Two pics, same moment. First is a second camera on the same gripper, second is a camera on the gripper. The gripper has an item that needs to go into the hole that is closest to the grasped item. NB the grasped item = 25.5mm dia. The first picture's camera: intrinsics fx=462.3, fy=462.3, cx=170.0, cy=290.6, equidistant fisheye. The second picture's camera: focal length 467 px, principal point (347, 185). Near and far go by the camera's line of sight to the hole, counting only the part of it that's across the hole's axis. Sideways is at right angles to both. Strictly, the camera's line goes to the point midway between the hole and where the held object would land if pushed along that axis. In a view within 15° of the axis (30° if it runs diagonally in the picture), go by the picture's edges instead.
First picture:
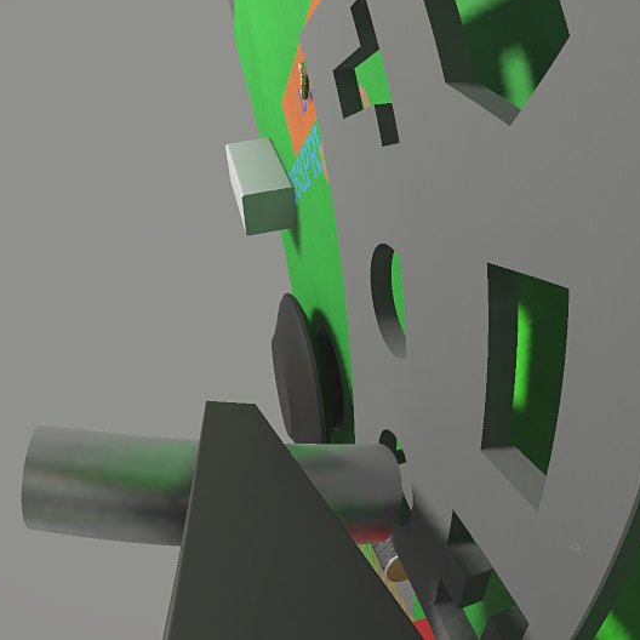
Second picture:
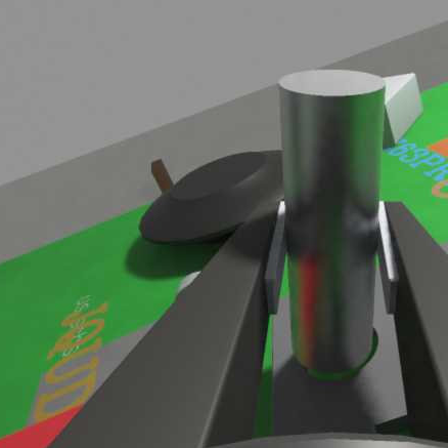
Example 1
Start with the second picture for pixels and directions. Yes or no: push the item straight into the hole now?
No. Swing the item's rear end 16 degrees left and 6 degrees away from the camera, pivoting on its tip. Move the item 1.7 mm right and 2.6 mm away from the camera. Then slide it straight in.
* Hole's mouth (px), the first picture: (394, 477)
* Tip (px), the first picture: (376, 493)
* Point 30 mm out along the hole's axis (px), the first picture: (280, 503)
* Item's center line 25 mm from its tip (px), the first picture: (282, 495)
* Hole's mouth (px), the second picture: (339, 346)
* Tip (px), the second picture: (331, 341)
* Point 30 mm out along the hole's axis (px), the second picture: (311, 274)
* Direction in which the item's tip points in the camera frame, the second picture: [-0.02, 0.90, 0.44]
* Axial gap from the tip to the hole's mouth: 5.6 mm
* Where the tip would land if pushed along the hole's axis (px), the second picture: (336, 354)
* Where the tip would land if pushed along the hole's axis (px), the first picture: (397, 488)
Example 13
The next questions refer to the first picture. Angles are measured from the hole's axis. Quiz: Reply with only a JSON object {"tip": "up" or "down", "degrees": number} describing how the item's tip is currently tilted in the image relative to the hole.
{"tip": "down", "degrees": 10}
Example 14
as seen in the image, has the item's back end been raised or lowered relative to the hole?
it's been raised.
